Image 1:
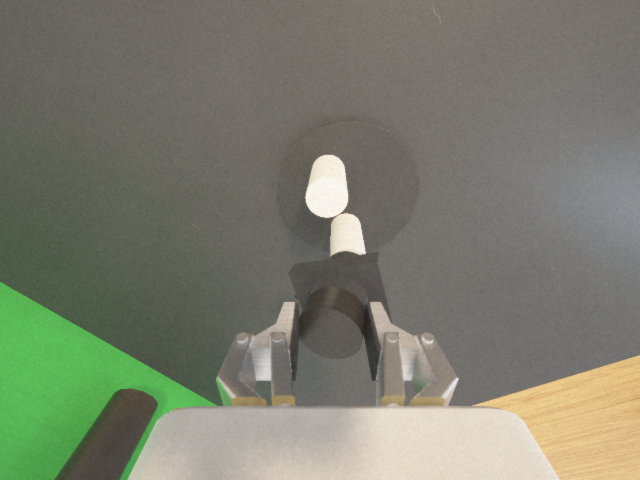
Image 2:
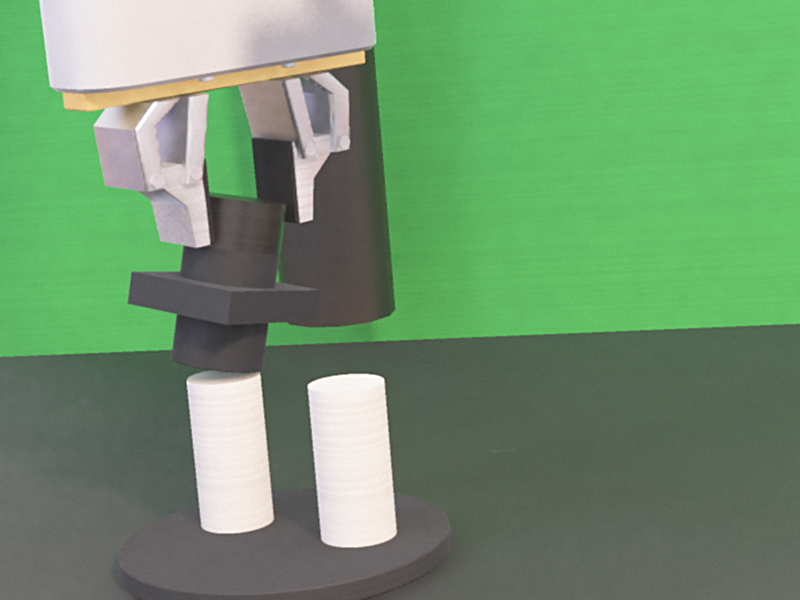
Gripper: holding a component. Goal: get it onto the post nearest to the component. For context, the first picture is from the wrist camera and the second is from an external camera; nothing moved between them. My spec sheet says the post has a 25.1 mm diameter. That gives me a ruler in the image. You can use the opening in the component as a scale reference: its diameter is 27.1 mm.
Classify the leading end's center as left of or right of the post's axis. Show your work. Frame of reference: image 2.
Leading end at [217, 364], post at [223, 376]
Gap along the axis ≈ 3.7 mm
Pushed straight on, it lands at [218, 374]
Its miss has a component of 5.3 px left
Scale that way ≈ 2.92 px/mm
Offset = 5.3 / 2.92 = 1.8 mm
Answer: Left
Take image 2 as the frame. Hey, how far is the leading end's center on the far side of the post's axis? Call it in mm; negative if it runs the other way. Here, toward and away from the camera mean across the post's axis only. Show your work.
Image 2: leading end at [217, 364], post at [223, 376]
Image 1: leading end at [347, 271], post at [348, 263]
Let g be the gap along the axis, d the offset away from image 2's camera, and s the offset to the right in image 2
s ≈ -1.8 mm
In image 2 it looks 4.3 mm out along the axis: 0.98 g + 0.21 d = 4.3
In image 1 it looks -0.9 mm across the axis (right is positive): -0.66 d - 0.75 s = -0.9
Solving: g = 3.7 mm, d = 3.4 mm
Answer: 3.4
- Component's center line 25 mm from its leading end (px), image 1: [341, 293]
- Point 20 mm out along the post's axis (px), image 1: [350, 282]
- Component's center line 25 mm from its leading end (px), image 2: [226, 292]
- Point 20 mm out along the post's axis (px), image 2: [217, 319]
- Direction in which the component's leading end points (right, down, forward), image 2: [-0.13, 0.99, 0.09]
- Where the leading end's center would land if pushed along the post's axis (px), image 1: [347, 268]
